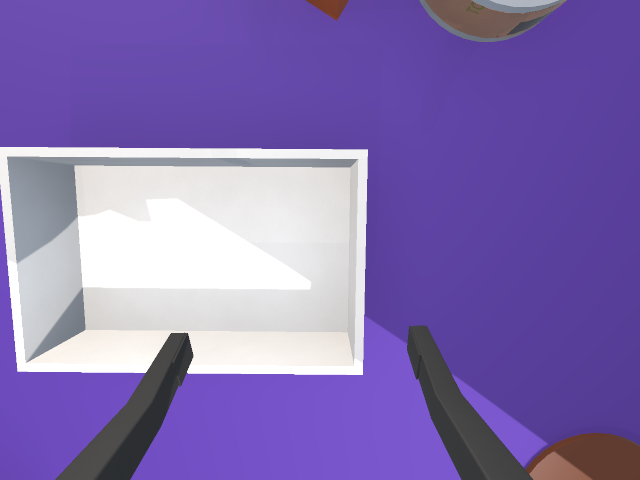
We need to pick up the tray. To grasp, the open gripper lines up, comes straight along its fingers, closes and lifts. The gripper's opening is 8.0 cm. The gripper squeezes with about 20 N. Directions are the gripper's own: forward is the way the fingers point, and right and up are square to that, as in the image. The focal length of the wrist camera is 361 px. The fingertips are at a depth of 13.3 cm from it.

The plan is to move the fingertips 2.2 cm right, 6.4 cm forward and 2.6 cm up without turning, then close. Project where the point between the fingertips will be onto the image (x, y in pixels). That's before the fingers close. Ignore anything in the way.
(346, 209)

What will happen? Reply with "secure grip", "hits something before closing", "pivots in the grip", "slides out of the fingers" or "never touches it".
secure grip
